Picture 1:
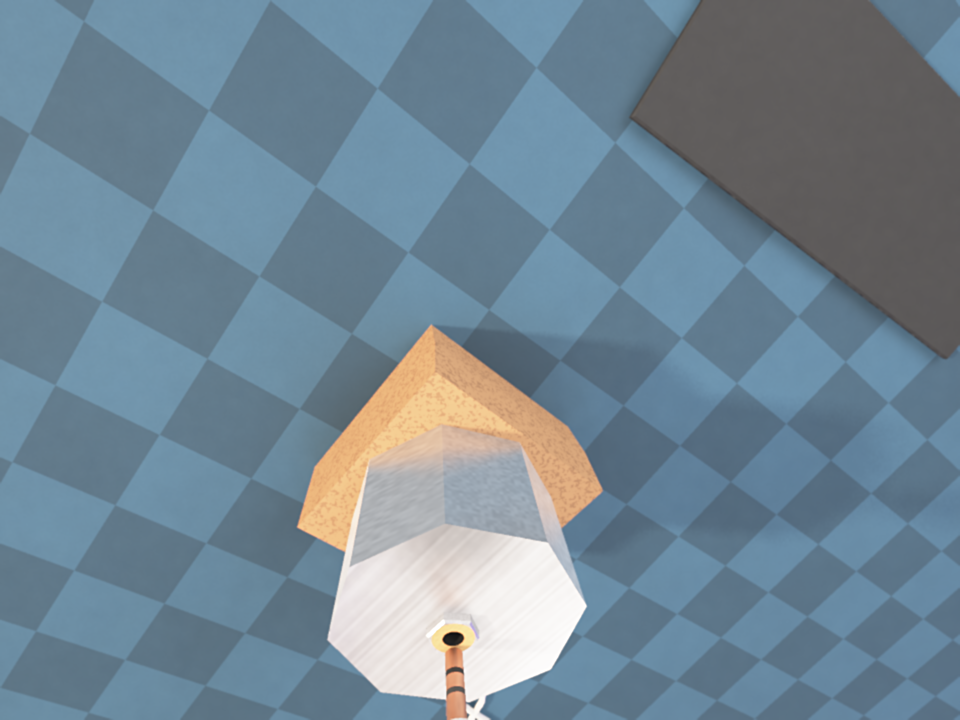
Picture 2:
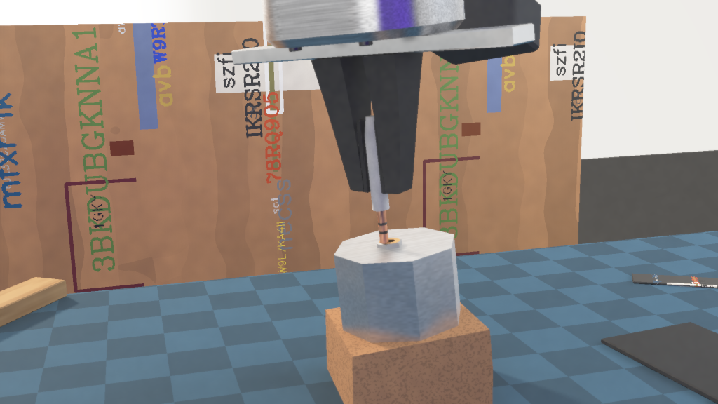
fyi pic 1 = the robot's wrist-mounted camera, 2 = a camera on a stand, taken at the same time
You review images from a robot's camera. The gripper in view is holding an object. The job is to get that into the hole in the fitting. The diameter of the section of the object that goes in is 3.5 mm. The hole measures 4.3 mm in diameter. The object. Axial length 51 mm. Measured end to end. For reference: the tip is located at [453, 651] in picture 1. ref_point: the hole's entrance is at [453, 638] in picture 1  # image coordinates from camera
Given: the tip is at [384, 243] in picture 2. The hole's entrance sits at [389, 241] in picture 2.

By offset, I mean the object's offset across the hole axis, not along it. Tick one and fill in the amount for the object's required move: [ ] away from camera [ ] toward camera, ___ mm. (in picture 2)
Away from camera, 2.8 mm
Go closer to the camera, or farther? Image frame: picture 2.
Farther.
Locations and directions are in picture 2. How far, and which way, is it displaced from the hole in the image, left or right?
2.1 mm left
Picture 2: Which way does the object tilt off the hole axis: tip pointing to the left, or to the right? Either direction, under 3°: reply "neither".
neither
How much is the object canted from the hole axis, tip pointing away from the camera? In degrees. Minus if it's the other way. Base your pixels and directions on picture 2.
1
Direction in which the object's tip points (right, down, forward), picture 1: [-0.10, -0.42, 0.90]
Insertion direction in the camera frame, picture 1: [-0.09, -0.42, 0.90]
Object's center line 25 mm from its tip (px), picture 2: [378, 181]
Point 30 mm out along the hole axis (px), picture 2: [381, 167]
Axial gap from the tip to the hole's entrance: 0.2 mm
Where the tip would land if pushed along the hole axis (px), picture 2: [384, 243]
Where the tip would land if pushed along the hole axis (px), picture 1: [453, 650]
